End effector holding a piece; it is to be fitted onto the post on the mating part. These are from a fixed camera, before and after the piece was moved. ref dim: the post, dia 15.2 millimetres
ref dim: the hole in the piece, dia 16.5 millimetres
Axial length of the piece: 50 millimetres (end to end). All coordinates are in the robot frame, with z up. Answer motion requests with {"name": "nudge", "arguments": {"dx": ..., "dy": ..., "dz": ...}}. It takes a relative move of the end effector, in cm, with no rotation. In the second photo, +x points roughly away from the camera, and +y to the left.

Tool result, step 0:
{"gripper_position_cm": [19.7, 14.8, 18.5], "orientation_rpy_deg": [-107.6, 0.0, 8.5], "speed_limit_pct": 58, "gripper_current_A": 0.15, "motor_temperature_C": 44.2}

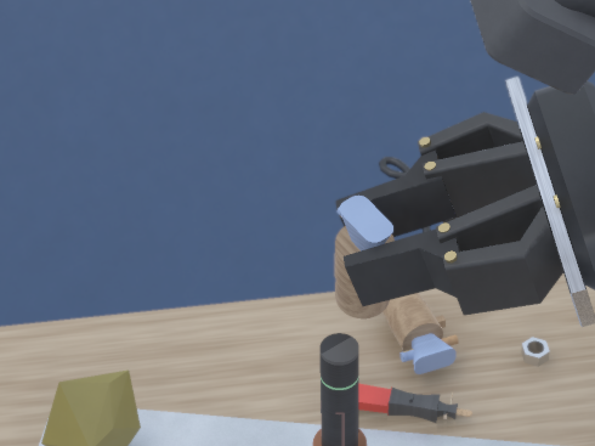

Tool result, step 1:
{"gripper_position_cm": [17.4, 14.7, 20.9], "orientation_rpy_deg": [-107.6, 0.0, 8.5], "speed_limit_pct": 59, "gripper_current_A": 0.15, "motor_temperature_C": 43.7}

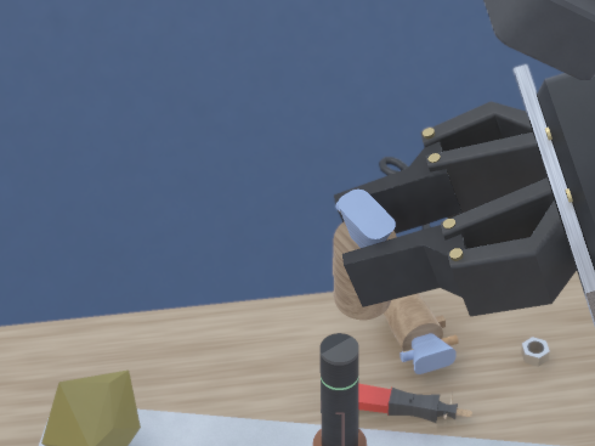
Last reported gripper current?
0.15 A
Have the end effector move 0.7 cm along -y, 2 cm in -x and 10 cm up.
{"name": "nudge", "arguments": {"dx": -2.0, "dy": -0.7, "dz": 10.0}}
